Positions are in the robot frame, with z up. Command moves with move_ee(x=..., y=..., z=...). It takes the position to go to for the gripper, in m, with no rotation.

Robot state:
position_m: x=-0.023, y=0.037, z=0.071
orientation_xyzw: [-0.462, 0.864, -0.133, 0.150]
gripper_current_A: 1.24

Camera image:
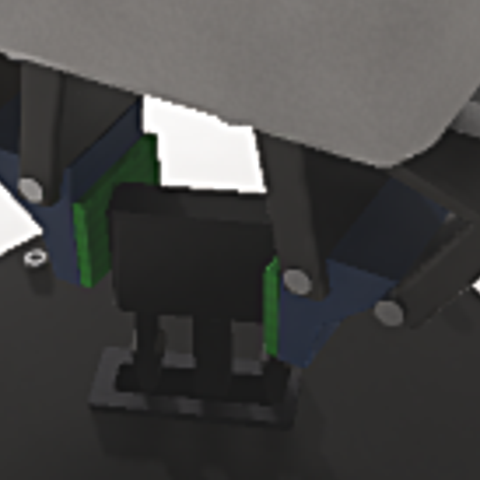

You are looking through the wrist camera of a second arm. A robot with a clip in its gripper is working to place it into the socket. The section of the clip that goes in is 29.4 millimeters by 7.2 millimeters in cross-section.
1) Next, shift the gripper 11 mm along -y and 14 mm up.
move_ee(x=-0.023, y=0.026, z=0.085)
